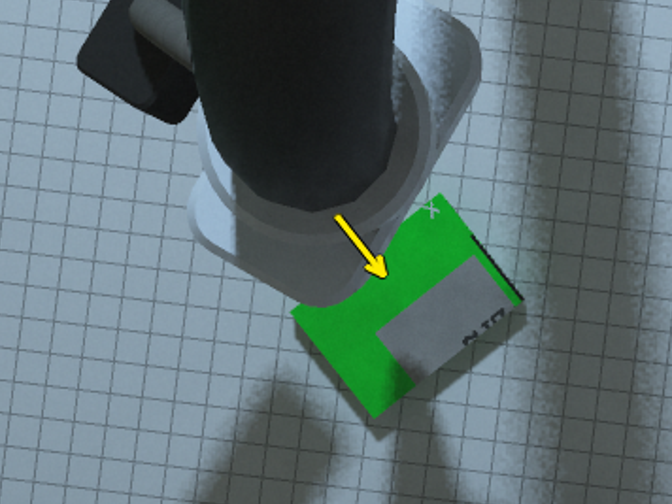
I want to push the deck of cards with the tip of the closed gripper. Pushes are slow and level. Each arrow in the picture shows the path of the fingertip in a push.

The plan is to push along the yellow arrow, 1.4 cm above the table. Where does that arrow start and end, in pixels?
From [337, 217] to [383, 274]

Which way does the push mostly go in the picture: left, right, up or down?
down

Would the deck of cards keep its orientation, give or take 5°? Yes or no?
Yes
